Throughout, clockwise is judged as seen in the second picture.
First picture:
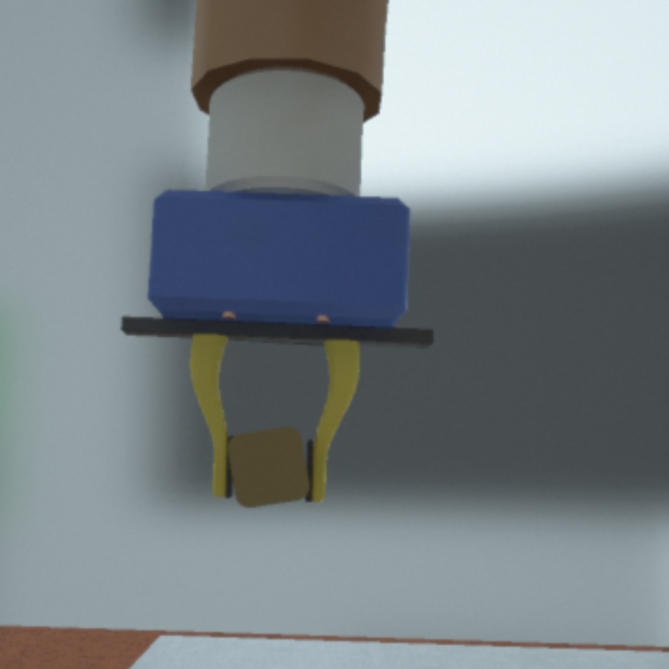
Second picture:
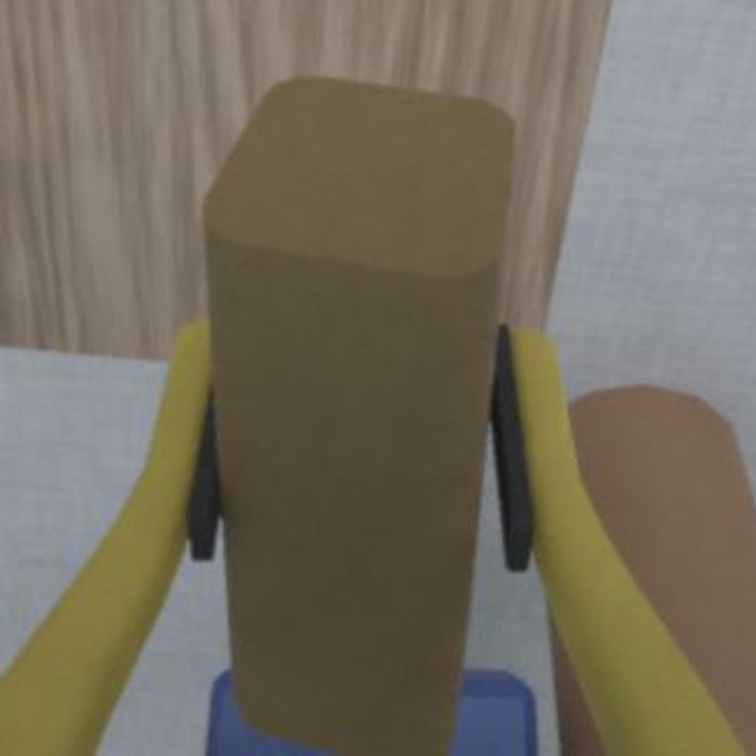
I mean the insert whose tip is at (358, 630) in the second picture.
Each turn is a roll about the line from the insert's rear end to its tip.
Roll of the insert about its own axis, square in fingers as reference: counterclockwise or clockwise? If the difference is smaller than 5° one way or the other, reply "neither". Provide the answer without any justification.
Clockwise
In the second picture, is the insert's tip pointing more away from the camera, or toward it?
Away
